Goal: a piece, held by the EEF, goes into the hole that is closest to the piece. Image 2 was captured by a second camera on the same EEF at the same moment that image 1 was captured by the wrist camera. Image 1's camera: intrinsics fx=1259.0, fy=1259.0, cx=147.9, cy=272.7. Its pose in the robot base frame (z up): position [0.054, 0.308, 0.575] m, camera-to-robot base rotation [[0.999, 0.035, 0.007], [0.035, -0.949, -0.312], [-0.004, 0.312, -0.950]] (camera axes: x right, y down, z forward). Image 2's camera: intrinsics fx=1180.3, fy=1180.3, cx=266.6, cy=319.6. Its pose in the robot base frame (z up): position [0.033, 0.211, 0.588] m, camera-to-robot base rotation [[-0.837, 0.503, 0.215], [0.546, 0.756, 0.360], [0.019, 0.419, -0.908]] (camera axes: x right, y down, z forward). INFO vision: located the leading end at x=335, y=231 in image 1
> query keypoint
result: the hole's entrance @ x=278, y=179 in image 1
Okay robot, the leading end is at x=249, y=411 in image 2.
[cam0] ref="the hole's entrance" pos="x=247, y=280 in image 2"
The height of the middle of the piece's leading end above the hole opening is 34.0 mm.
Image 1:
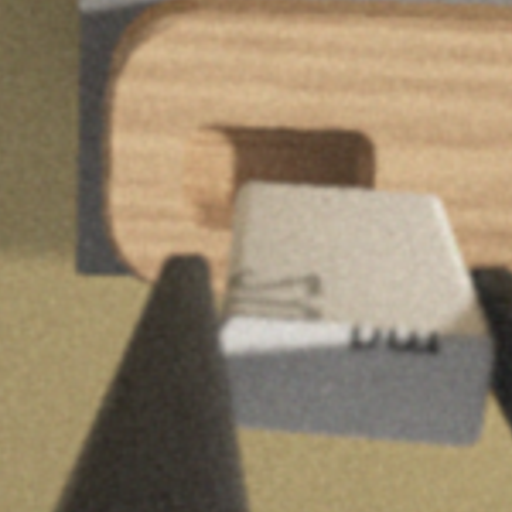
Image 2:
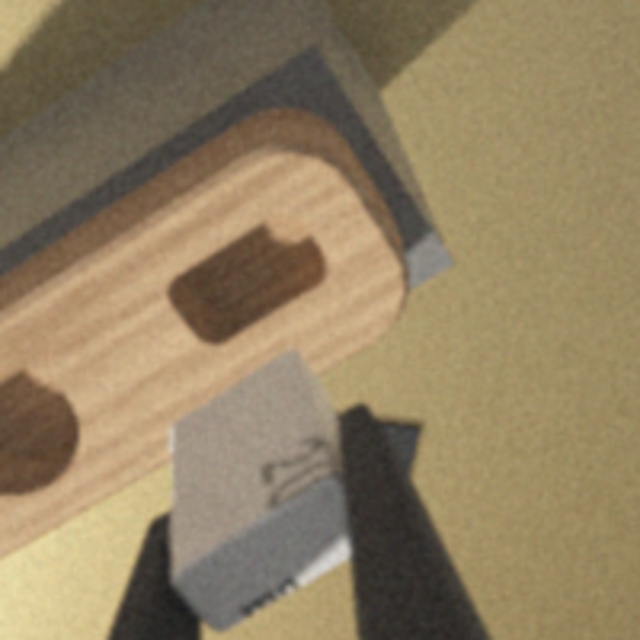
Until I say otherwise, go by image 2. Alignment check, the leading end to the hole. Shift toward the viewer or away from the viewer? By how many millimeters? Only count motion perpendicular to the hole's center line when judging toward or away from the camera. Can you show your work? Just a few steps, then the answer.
Image 2: leading end at x=249, y=411, hole at x=247, y=280
Image 1: leading end at x=335, y=231, hole at x=278, y=179
Let g be the gap along the axis, d the offset away from image 2's camera, and s the offset to the right in image 2
s ≈ 0.0 mm
In image 2 it looks 16.8 mm out along the axis: 0.39 g + 0.92 d = 16.8
In image 1 it looks 6.8 mm out along the axis: 0.26 g - 0.52 d - 0.81 s = 6.8
Solving: g = 33.9 mm, d = 3.9 mm
Final answer: 3.9 mm toward
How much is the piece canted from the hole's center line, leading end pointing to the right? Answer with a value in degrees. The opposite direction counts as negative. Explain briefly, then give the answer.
Leading end at x=249, y=411
30 mm back along its center line: x=268, y=529
If it were straight, that would be at x=250, y=550
The difference has a component of 18.6 px to the right
At about 9.49 px/mm, that's 18.6 / 9.49 = 2.0 mm
Its back end leans asin(2.0 / 30) = 4° that way, so its leading end points to the left
Final answer: -4
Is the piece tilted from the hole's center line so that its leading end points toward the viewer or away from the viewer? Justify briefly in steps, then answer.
If it were straight, the piece would be seen about 29° from end-on
It's seen about 25° from end-on
Its back end leans 29 - 25 = 4° toward the viewer, so its leading end points away from the viewer
Final answer: Away
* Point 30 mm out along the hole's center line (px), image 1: x=306, y=250
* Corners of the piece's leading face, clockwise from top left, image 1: x=238, y=180, x=441, y=194, x=430, y=280, x=233, y=266
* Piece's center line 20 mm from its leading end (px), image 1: x=342, y=304
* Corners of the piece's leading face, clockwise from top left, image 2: x=165, y=426, x=294, y=344, x=331, y=397, x=205, y=477
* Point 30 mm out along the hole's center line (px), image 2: x=248, y=370
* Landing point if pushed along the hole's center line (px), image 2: x=247, y=304
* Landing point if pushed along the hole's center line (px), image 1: x=298, y=154
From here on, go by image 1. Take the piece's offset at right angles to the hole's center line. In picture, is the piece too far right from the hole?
Yes
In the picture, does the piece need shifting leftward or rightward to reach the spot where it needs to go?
It needs shifting leftward.
